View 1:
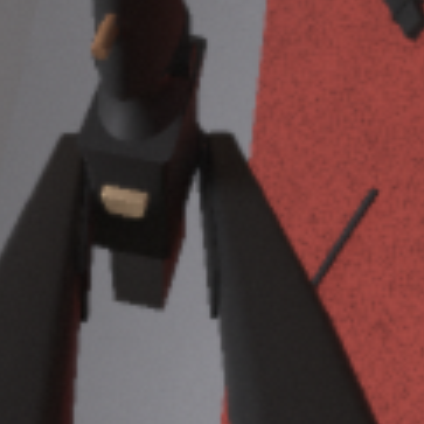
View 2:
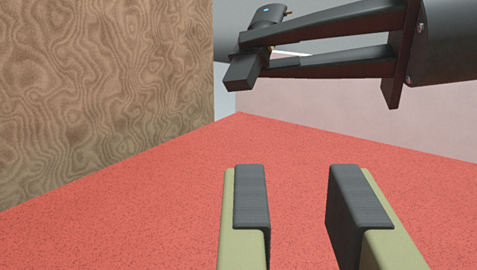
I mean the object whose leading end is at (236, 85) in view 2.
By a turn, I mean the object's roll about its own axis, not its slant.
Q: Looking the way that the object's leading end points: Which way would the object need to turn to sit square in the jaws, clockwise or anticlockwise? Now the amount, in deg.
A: 15° anticlockwise

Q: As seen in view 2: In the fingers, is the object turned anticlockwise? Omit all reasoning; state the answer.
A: yes

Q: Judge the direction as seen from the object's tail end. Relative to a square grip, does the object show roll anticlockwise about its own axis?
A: no
